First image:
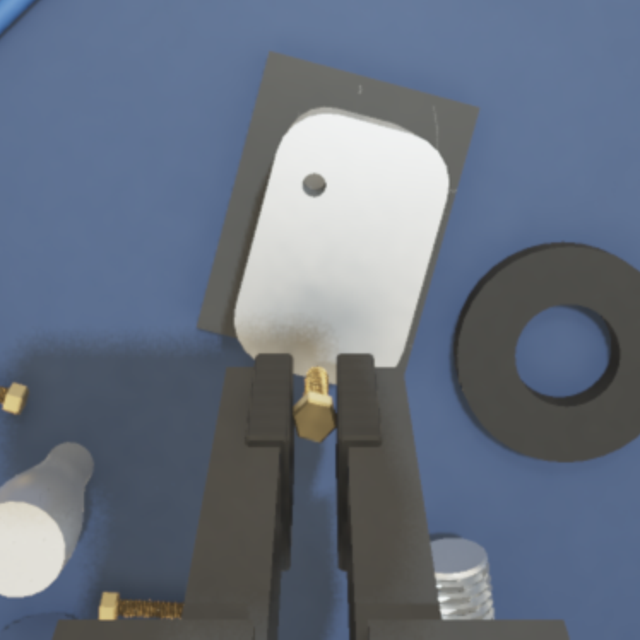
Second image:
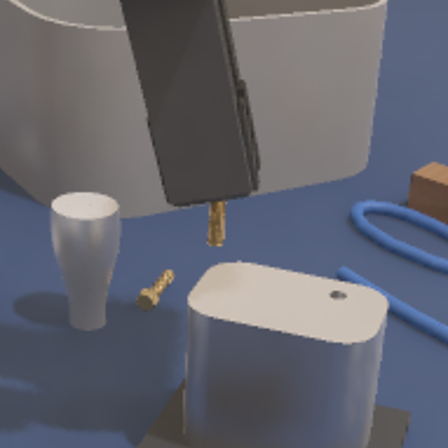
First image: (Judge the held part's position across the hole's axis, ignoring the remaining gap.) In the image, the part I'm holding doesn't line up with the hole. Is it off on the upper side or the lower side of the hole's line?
lower
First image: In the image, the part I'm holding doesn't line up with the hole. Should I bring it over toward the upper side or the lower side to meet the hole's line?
upper
